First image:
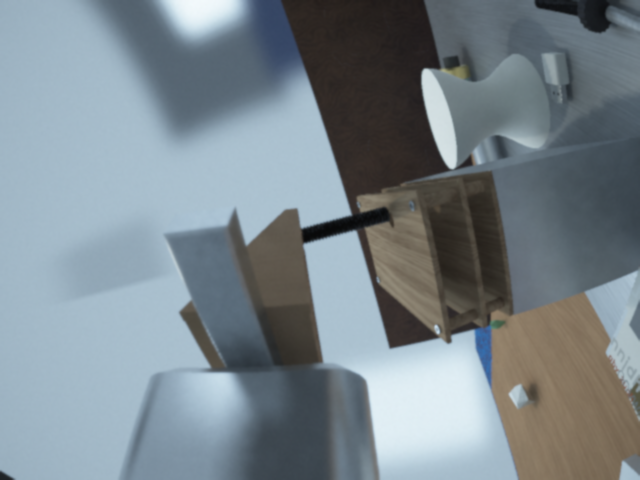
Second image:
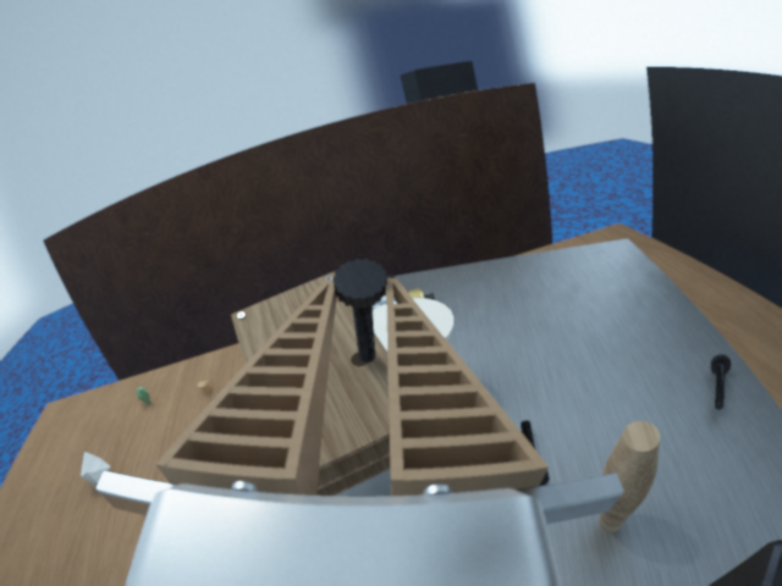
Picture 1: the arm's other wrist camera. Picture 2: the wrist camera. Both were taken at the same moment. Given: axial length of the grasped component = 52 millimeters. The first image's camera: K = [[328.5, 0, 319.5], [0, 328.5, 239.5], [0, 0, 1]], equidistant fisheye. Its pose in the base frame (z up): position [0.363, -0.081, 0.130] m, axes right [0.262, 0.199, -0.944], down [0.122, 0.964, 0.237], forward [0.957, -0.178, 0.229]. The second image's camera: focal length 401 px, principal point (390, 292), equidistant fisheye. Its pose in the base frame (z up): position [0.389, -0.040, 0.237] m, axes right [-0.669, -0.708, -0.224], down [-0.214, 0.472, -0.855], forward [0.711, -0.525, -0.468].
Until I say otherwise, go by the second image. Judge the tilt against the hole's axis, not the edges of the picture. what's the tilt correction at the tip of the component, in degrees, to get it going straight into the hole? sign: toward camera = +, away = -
+6°

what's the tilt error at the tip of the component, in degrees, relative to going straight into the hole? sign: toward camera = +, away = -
-6°

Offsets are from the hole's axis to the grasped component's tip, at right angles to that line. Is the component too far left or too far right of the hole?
right

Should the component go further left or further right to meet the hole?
left

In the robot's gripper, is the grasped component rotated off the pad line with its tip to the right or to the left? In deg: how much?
0°
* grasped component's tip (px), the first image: (386, 214)
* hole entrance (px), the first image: (390, 219)
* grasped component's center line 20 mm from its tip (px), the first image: (347, 224)
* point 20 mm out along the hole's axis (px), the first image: (351, 230)
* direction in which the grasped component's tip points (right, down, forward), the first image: [0.95, -0.26, 0.19]
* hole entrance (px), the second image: (360, 358)
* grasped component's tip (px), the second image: (367, 356)
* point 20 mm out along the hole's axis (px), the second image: (353, 330)
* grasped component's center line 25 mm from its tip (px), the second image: (364, 323)
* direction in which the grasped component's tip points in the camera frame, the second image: [0.00, 0.65, 0.76]
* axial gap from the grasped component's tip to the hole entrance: 2 mm
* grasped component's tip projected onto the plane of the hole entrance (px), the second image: (367, 358)
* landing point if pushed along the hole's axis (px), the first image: (390, 213)
